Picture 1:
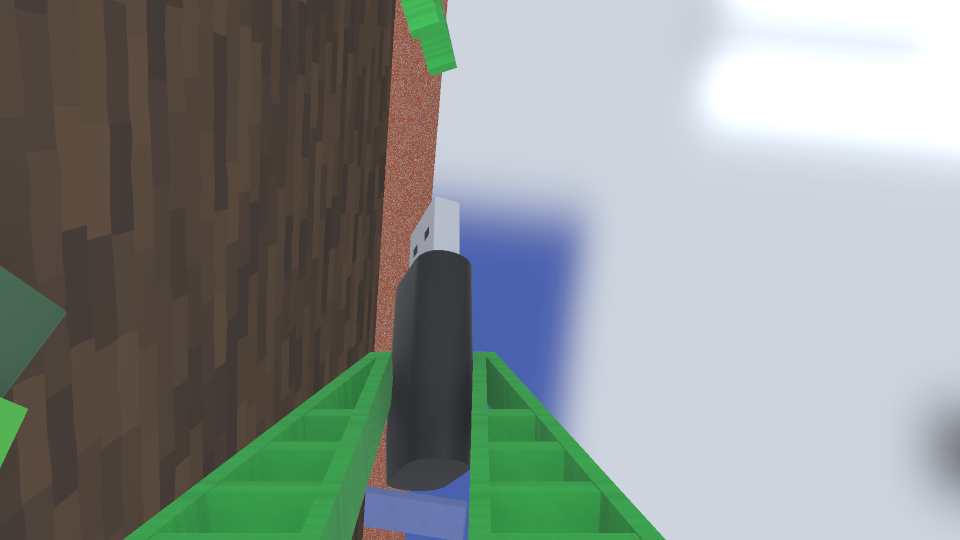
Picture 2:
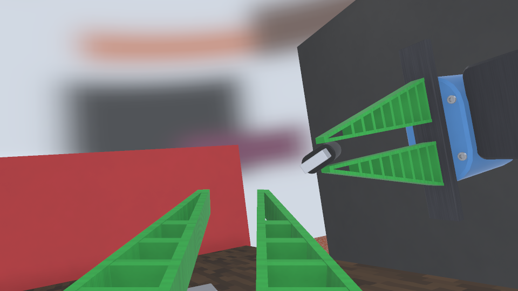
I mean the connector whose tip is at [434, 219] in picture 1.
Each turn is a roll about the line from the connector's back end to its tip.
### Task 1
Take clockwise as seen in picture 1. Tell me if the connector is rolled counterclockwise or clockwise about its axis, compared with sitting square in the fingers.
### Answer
clockwise
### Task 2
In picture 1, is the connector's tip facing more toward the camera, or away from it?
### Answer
away
